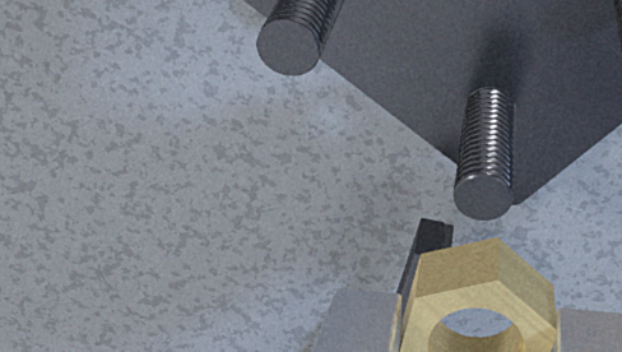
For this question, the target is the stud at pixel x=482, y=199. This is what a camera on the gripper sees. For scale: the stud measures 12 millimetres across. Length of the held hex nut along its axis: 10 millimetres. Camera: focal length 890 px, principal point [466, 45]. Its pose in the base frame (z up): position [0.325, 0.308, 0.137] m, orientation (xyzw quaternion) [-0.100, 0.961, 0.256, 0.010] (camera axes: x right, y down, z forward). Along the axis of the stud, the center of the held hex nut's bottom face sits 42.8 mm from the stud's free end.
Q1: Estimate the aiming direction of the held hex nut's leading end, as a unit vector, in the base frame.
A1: [0.01, 0.15, -0.99]
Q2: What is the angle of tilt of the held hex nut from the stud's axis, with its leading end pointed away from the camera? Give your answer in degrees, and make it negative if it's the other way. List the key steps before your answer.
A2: If it were straight, the held hex nut would be seen about 45° from end-on
It's seen about 37° from end-on
Its back end leans 45 - 37 = 8° towards the camera, so its leading end points away from the camera
Final answer: 8
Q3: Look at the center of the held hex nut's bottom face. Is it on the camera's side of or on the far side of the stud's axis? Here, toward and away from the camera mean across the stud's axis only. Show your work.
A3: Leading end at [477, 300], stud at [482, 199]
Gap along the axis ≈ 42.8 mm
Pushed straight on, it lands at [491, 128]
Its miss has a component of 70.8 px towards the camera
Scale that way ≈ 4.25 px/mm
Offset = 70.8 / 4.25 = 16.7 mm
Final answer: camera's side
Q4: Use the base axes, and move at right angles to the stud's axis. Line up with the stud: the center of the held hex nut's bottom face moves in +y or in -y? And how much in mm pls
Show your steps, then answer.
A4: Move right ≈ -0.5 mm, along [-0.99, -0.13, 0.00]
Move away from the camera ≈ 16.7 mm, along [-0.13, 0.99, 0.00]
y: -0.5 × -0.13 + 16.7 × 0.99 = 16.6 mm
Final answer: +y, 16.6 mm
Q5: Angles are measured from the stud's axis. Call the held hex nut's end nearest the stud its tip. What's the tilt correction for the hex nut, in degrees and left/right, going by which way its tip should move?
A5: 2° right
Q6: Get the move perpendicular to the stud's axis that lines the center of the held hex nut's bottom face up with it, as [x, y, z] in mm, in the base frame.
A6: [-1.7, 16.6, 0.0]
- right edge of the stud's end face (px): [512, 201]
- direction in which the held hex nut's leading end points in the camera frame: [0.03, -0.36, 0.93]
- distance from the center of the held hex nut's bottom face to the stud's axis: 16.7 mm
